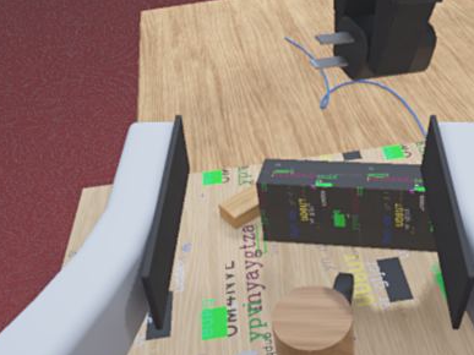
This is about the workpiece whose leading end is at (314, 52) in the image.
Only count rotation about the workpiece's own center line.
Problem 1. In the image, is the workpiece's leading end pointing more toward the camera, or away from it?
toward
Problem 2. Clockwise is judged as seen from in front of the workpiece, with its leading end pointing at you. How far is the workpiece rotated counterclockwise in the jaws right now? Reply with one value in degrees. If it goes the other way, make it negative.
-10
